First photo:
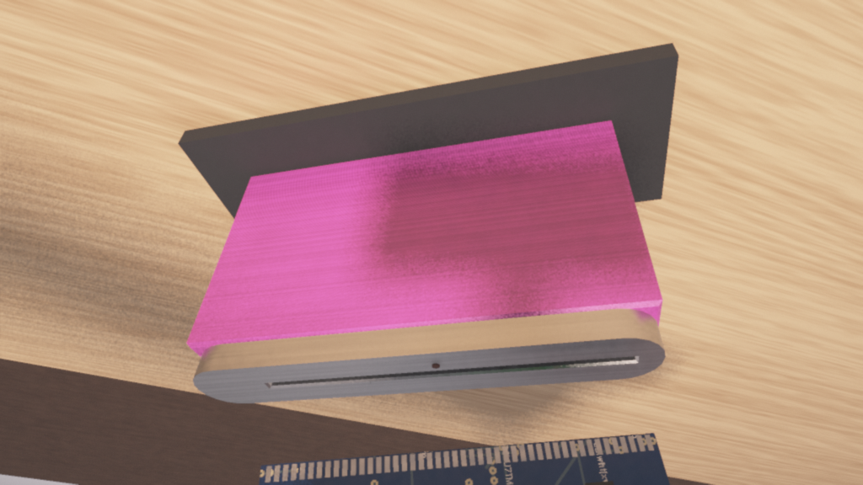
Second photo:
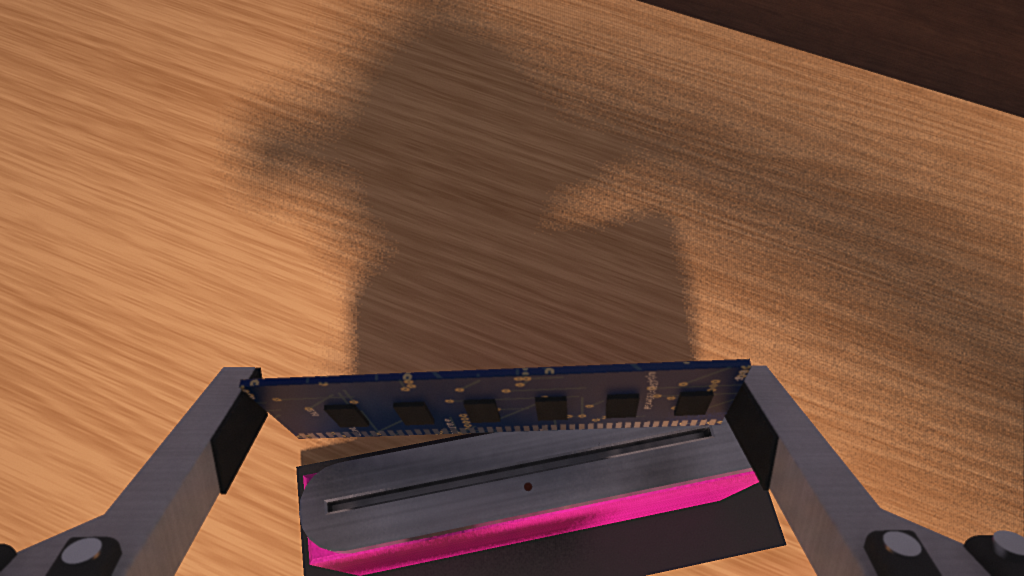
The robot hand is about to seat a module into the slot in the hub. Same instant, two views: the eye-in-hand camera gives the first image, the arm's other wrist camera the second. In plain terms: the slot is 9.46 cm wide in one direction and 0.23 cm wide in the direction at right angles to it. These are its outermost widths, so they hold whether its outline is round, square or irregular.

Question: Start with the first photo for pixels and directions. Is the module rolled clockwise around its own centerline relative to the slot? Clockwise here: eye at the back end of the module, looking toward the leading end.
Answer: yes
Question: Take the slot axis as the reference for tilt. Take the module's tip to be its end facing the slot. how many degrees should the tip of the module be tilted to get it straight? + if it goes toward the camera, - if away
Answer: -5°
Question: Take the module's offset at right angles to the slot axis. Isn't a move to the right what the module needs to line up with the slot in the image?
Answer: No
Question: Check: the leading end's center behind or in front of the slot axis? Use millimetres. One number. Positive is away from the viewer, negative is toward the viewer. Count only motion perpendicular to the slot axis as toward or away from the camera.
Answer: 5.5
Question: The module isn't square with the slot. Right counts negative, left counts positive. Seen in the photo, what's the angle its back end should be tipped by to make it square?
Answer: 6°
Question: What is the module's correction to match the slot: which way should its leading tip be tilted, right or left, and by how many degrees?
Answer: Right, 6 degrees
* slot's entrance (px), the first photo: (439, 373)
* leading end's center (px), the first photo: (458, 449)
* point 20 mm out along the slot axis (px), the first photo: (436, 454)
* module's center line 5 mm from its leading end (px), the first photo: (460, 471)
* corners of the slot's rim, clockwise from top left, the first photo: (272, 383), (628, 357), (628, 362), (276, 387)
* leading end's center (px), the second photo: (505, 428)
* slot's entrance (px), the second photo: (524, 468)
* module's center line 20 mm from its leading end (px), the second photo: (495, 396)
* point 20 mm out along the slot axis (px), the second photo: (527, 451)
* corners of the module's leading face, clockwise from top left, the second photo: (310, 432), (708, 418), (709, 425), (309, 438)
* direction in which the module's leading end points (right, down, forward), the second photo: [0.09, 0.49, 0.87]
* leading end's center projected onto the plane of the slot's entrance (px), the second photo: (504, 444)
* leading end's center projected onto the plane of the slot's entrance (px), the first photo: (458, 384)
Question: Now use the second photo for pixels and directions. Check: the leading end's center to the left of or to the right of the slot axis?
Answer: left
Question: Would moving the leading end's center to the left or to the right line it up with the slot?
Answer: right
